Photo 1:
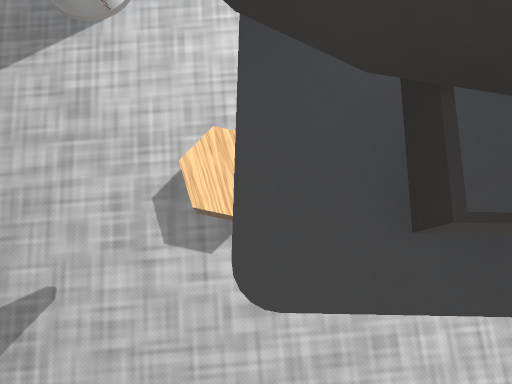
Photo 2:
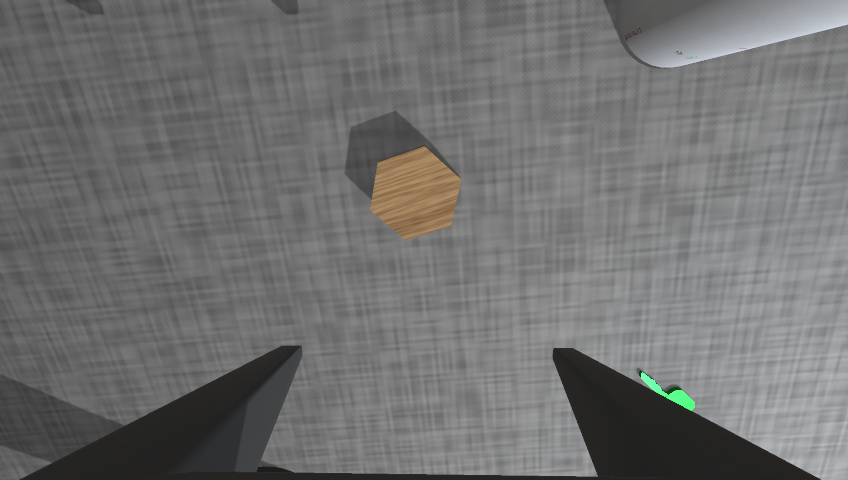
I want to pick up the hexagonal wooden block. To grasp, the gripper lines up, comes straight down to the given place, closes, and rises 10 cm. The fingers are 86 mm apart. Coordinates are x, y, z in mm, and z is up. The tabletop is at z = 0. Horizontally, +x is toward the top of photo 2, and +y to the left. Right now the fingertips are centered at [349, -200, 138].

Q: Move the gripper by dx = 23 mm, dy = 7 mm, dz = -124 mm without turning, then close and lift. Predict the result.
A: It's held firmly, and lifts cleanly.

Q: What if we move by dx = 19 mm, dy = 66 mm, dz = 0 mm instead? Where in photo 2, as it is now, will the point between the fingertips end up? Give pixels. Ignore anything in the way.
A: [228, 301]

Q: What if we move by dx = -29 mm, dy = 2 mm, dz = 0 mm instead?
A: [420, 420]
